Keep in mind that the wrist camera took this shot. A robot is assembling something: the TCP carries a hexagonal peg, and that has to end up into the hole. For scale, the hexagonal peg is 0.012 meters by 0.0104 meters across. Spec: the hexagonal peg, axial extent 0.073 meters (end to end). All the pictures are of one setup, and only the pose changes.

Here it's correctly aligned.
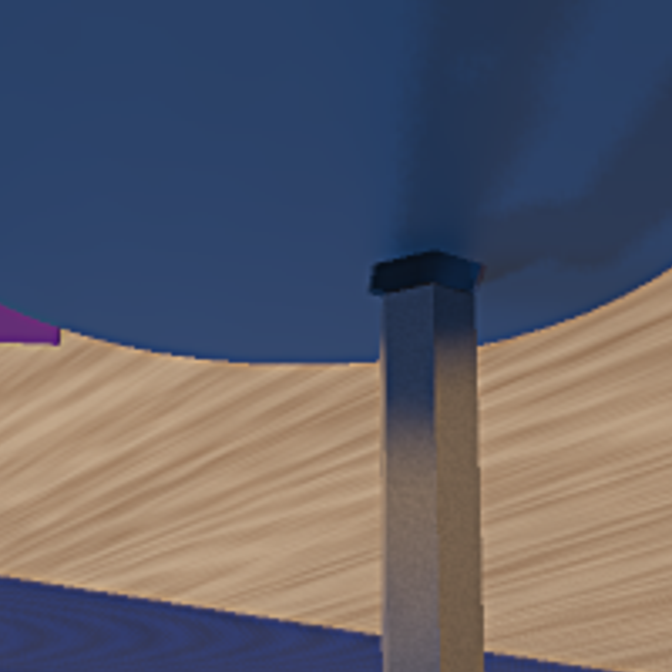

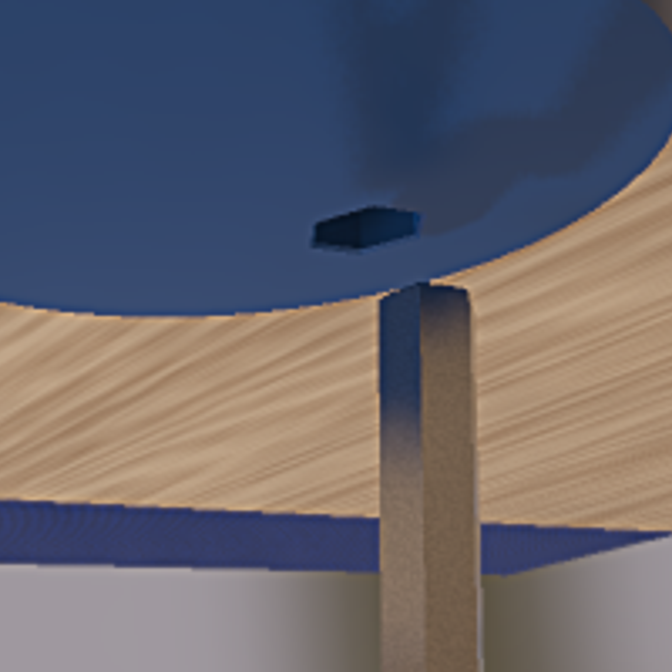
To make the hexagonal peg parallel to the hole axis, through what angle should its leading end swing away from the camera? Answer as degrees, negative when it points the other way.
-6
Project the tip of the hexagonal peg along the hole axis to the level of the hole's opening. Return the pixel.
(418, 224)
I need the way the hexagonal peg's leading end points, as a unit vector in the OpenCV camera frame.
[0.01, -0.98, 0.21]

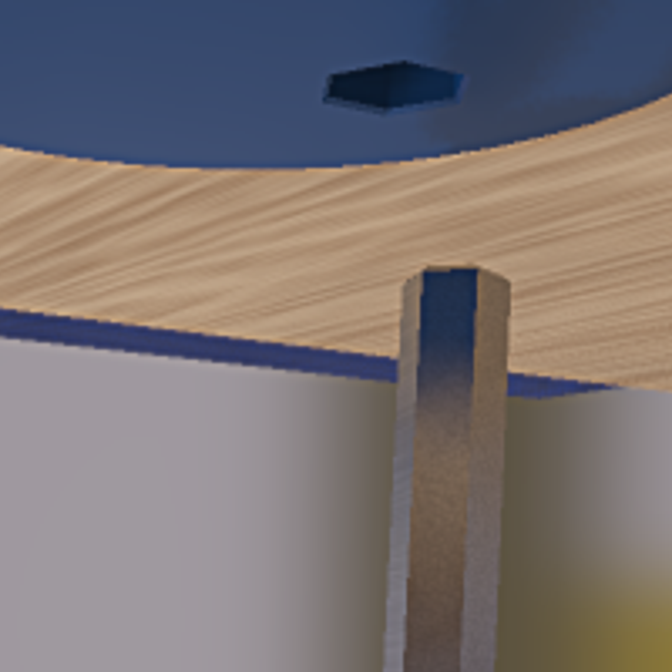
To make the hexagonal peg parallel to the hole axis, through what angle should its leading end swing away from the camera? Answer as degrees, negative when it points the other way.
-5
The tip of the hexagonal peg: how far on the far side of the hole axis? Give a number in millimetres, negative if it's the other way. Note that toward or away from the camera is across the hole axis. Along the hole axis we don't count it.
26
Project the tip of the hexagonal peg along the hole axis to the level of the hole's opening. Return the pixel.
(458, 168)
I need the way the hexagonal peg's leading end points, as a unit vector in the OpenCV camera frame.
[0.05, -1.00, 0.06]

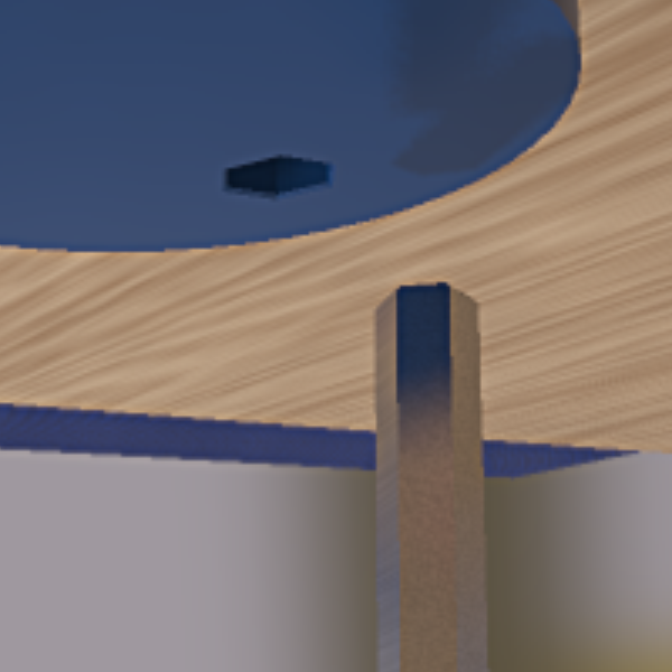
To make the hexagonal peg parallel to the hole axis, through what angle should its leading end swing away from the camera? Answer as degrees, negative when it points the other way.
-10
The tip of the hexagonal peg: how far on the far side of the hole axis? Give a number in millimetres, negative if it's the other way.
0
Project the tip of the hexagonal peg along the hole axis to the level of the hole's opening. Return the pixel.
(419, 167)
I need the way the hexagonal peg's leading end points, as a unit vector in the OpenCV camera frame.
[0.01, -0.98, 0.21]

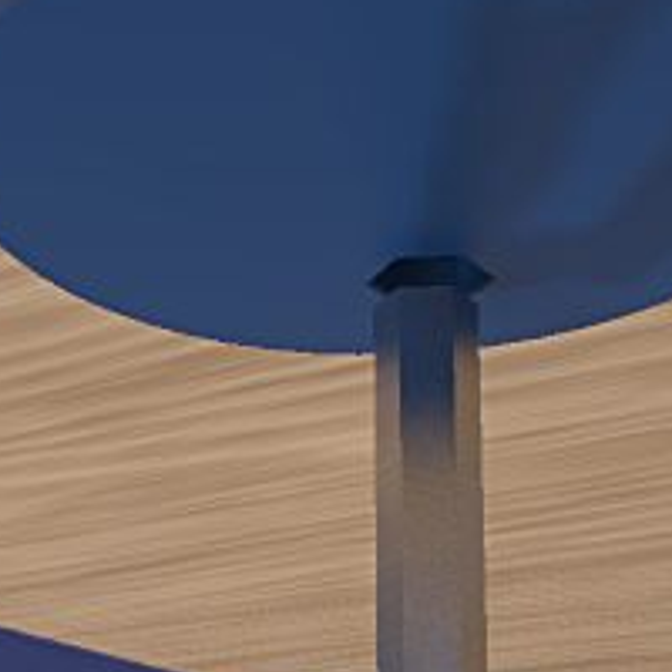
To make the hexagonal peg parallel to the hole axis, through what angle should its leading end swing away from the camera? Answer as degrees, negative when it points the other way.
0
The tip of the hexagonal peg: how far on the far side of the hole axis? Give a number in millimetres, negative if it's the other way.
0
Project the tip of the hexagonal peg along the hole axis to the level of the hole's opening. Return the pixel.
(425, 280)
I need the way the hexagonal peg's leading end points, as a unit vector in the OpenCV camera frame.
[0.01, -0.98, 0.21]

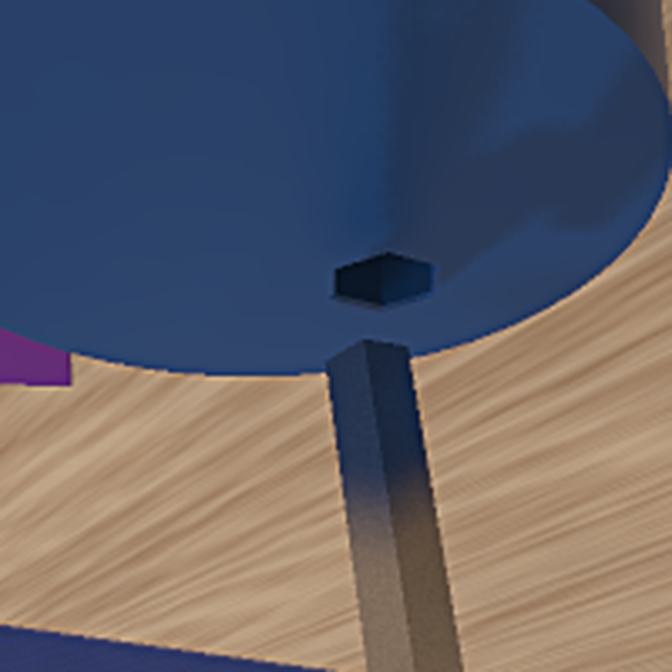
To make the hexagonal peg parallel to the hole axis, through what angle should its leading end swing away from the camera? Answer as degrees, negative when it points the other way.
-12
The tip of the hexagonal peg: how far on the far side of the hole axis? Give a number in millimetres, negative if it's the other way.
4
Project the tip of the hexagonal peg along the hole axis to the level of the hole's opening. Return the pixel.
(366, 298)
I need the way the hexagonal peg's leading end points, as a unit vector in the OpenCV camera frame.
[-0.08, -0.88, 0.47]

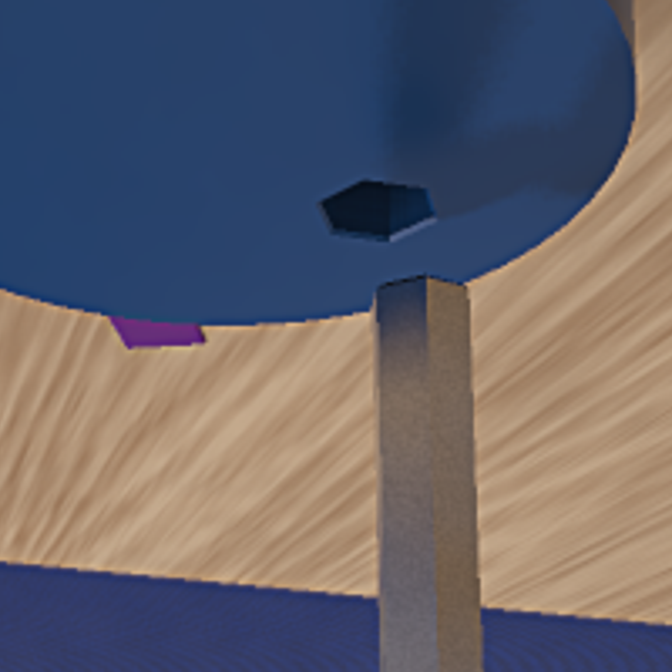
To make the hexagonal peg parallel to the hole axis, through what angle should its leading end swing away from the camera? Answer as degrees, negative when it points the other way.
4
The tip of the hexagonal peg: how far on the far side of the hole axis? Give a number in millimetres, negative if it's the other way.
-1
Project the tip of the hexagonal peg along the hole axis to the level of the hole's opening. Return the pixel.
(418, 207)
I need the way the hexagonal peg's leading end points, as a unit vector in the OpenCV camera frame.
[-0.01, -0.99, 0.16]

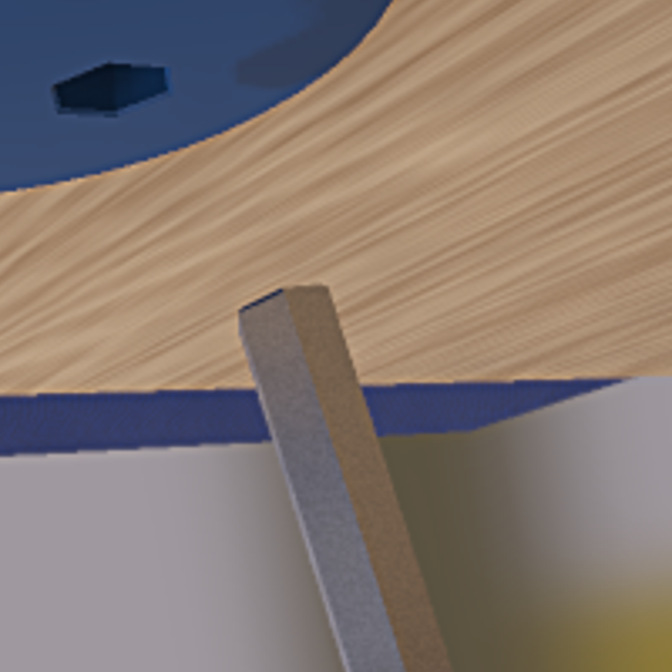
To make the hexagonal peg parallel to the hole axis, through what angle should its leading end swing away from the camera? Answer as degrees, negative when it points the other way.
-4
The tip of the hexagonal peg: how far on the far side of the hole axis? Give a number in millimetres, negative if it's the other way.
5
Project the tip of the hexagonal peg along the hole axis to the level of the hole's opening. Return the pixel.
(245, 87)
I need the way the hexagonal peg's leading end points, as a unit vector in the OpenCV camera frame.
[-0.29, -0.95, 0.10]
